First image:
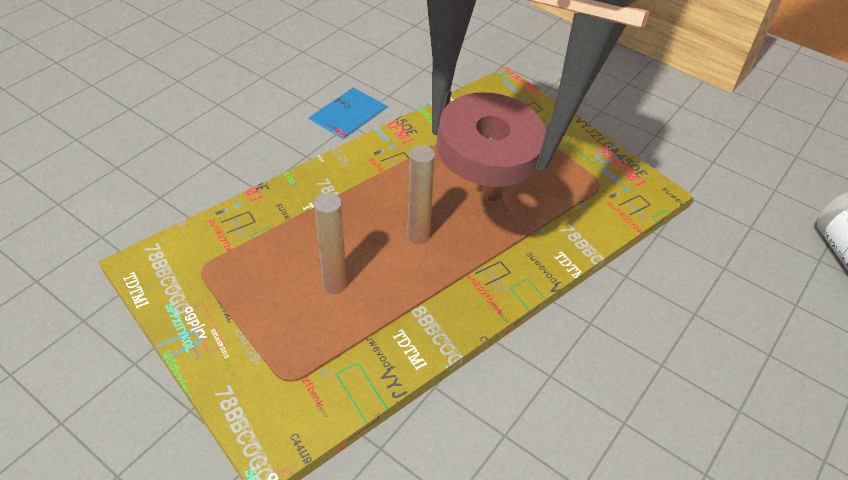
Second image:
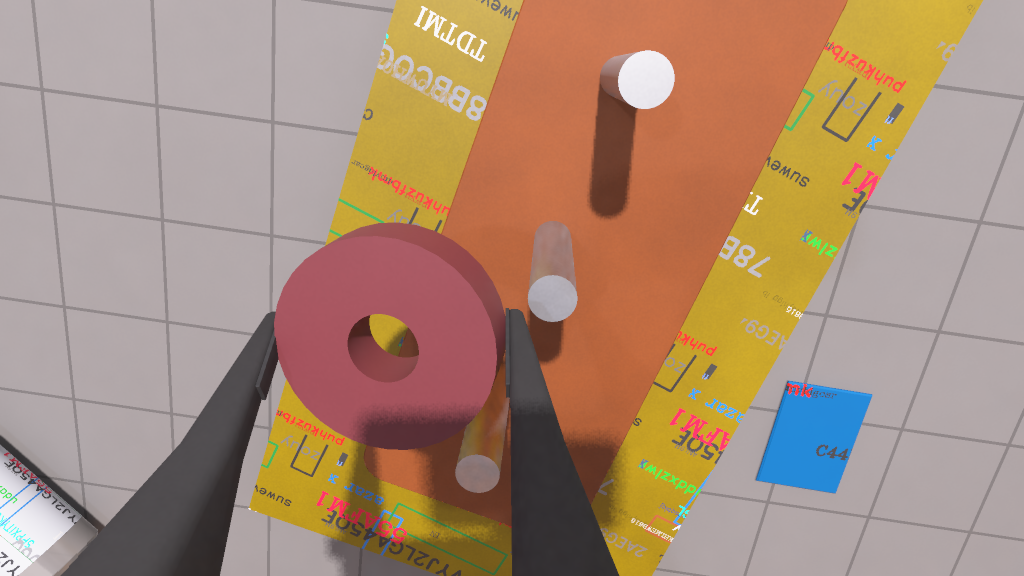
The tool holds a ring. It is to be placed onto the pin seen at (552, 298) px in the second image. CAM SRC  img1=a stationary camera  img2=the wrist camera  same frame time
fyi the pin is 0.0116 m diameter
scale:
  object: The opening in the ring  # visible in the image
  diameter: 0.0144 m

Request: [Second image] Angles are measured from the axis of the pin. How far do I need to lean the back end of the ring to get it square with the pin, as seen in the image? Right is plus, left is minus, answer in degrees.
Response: 5°
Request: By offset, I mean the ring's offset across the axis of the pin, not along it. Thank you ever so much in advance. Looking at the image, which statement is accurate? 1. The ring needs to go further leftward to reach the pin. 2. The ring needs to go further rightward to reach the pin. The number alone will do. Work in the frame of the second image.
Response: 2
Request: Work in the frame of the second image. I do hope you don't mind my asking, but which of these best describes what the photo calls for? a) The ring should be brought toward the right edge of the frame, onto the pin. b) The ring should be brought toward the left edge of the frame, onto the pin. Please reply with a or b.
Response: a
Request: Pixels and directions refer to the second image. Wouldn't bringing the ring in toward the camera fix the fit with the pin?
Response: Yes
